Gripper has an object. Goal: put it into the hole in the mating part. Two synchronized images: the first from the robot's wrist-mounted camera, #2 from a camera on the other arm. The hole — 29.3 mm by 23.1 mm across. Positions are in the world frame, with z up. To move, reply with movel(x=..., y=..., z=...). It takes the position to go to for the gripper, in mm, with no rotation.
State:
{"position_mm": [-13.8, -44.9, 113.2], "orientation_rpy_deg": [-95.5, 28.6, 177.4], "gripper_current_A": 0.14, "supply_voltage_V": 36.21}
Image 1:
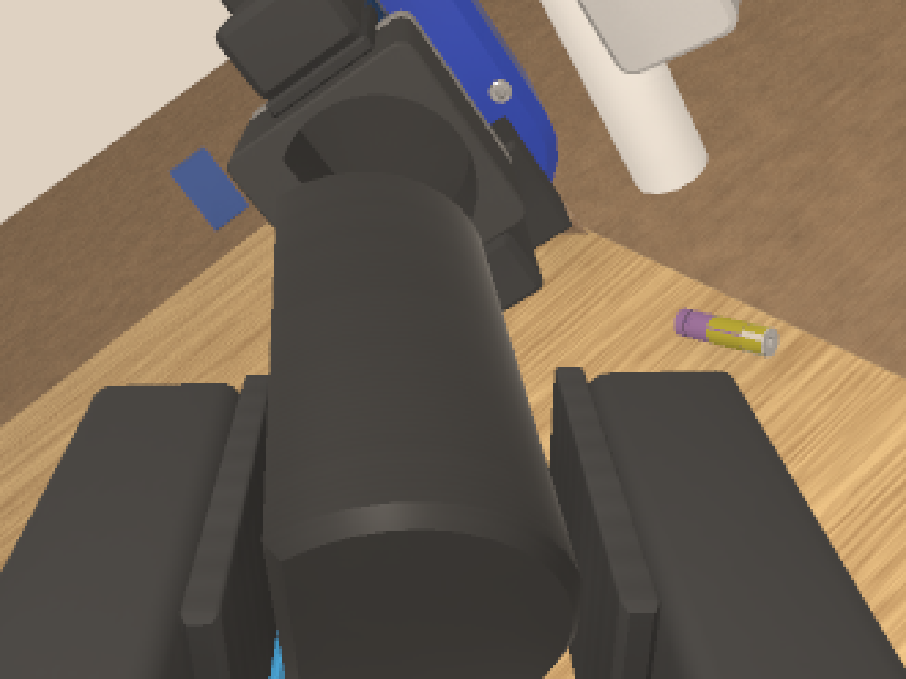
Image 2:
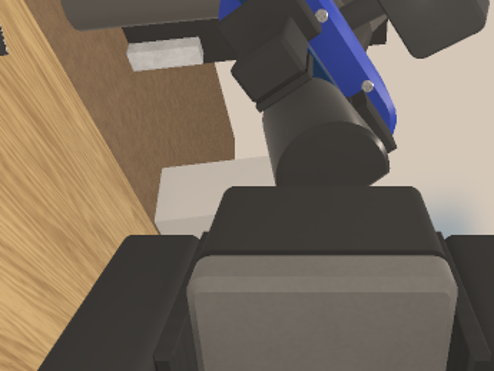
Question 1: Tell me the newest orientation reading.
[-95.5, 28.6, 177.4]

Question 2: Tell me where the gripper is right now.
[-13.8, -44.9, 113.2]
